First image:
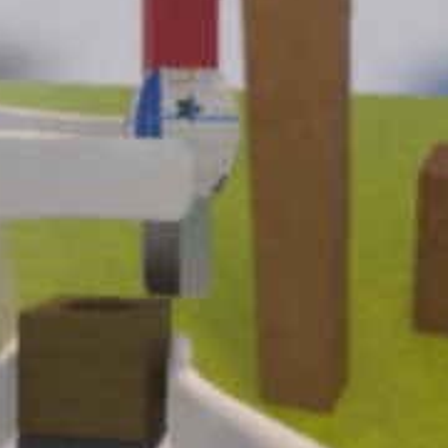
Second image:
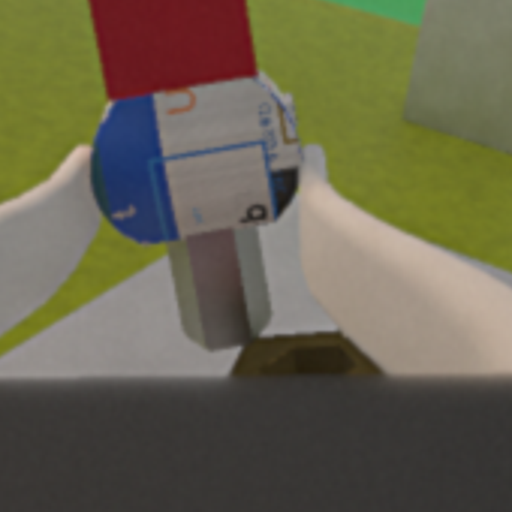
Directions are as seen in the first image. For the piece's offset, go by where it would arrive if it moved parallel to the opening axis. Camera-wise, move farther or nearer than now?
Nearer
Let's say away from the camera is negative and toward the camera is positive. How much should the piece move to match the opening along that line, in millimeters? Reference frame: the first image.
+11.3 mm
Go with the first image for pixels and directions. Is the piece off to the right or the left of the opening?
It's off to the right.
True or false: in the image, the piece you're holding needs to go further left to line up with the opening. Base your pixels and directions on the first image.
True
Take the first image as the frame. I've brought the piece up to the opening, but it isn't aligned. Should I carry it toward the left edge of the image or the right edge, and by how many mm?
The left edge, 13.0 mm
